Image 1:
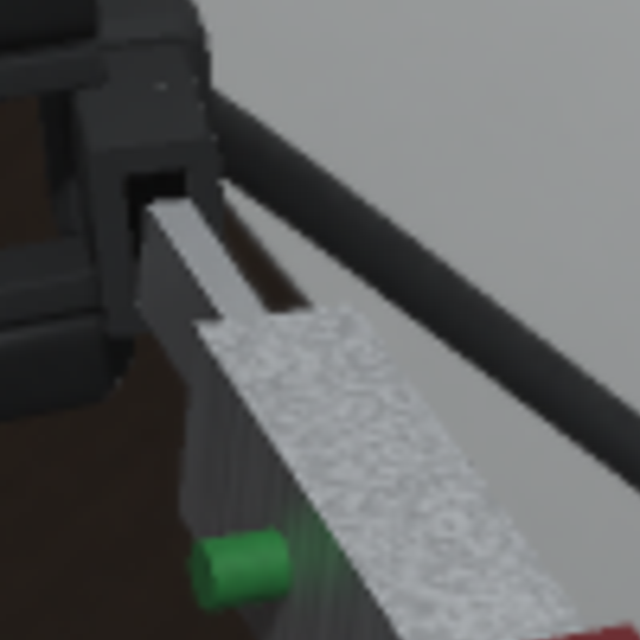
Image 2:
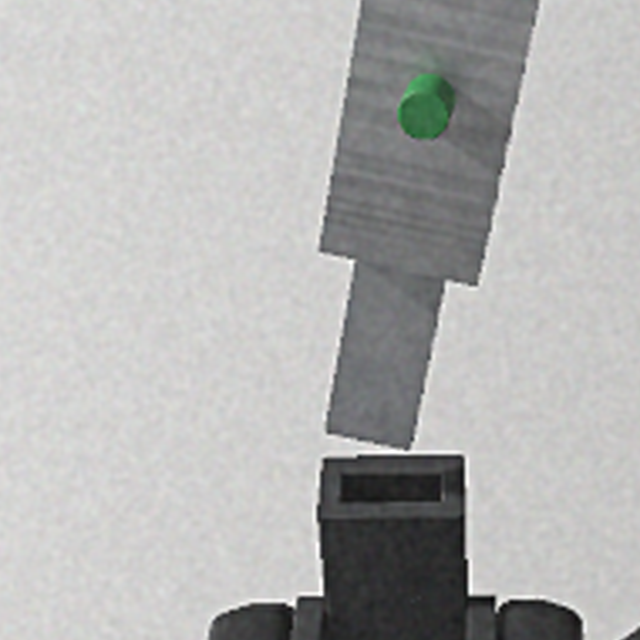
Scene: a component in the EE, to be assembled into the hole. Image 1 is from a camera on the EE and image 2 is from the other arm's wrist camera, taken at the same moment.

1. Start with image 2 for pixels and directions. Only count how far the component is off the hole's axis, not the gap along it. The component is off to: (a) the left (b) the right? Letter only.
a
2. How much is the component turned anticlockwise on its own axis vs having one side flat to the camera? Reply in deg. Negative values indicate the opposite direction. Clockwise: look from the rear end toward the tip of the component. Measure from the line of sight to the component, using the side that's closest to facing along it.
-3.6
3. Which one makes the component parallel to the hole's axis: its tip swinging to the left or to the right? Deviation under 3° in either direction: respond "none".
right
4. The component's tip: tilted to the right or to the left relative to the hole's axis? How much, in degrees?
left, 12.8°
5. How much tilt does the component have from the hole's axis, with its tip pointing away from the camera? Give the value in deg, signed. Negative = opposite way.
-11.9
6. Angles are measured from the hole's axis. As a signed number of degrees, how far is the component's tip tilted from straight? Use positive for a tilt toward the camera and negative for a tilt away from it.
+11.9°
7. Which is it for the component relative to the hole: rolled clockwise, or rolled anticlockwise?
clockwise
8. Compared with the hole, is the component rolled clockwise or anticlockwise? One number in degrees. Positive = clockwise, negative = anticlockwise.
7.0
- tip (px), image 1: [161, 251]
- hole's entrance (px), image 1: [161, 238]
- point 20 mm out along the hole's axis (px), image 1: [203, 387]
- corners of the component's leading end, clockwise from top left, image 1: [144, 201], [187, 196], [178, 300], [136, 306]
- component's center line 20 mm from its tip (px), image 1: [303, 464]
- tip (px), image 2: [369, 435]
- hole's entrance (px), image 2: [392, 485]
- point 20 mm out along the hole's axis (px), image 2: [379, 268]
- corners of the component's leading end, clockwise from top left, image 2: [329, 418], [414, 437], [410, 452], [323, 433]
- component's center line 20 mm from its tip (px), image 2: [418, 180]
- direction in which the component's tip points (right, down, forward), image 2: [-0.20, 0.89, 0.41]
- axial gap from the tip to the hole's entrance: 5.3 mm
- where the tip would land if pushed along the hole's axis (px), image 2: [373, 489]
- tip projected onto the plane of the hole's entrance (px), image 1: [151, 215]
